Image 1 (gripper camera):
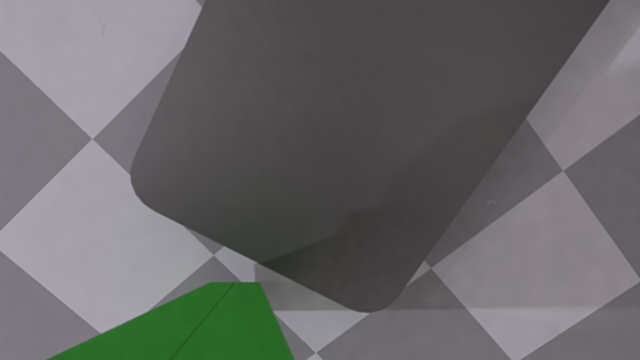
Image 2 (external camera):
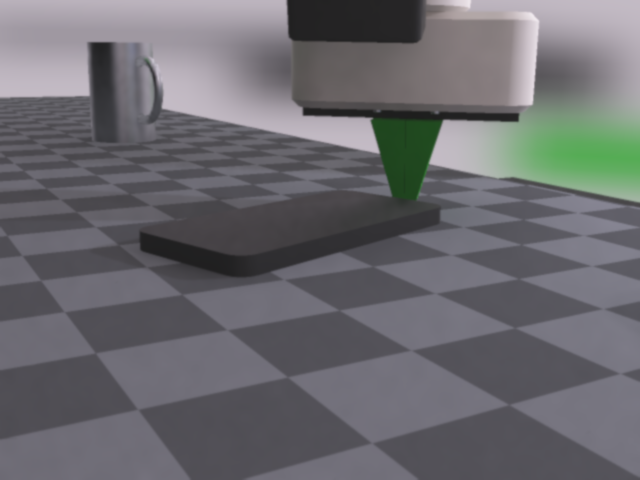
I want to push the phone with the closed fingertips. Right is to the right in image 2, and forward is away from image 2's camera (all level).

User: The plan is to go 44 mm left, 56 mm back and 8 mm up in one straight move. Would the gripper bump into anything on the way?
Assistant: Yes.
